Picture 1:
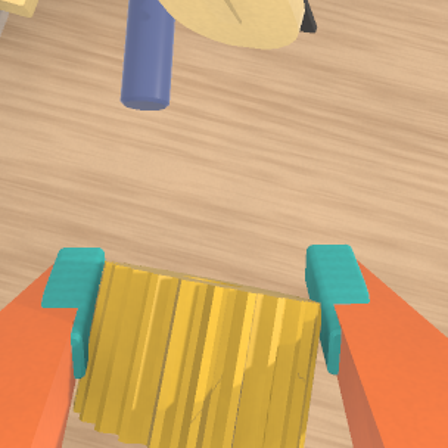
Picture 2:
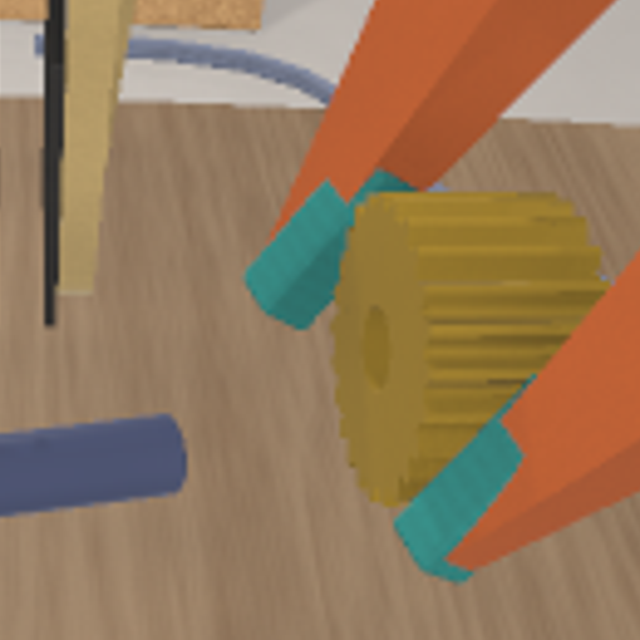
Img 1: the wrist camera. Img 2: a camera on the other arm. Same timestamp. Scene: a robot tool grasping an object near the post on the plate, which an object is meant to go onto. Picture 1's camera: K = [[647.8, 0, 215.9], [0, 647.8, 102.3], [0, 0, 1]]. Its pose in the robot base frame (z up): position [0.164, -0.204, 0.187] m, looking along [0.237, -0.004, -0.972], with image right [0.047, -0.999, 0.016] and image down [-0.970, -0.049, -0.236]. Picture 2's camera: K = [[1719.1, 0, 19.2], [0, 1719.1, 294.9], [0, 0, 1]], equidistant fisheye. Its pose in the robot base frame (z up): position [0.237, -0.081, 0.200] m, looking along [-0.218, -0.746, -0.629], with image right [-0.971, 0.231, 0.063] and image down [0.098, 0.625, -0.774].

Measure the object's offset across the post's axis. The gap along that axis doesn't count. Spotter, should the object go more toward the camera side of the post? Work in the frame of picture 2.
Yes
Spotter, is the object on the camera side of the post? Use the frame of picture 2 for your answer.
No
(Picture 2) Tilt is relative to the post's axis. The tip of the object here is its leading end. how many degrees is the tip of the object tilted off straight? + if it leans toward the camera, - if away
-6°
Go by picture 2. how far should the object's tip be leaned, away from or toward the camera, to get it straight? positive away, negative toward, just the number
-6°
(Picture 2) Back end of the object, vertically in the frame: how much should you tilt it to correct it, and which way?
6°, up
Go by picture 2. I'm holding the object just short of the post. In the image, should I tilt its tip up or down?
Down
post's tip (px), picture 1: x=144, y=105
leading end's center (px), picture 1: x=213, y=281
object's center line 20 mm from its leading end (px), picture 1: x=188, y=419
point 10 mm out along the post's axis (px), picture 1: x=140, y=166
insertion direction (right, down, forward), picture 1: [0.05, -0.97, 0.24]
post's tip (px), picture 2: x=175, y=453
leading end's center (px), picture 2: x=376, y=349
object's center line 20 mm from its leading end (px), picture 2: x=543, y=345
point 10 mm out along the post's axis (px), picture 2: x=270, y=440
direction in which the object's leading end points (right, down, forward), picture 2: [-0.99, 0.01, -0.12]
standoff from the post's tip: 27.1 mm
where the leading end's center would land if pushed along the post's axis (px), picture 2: x=138, y=377
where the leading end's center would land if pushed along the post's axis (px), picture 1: x=221, y=111
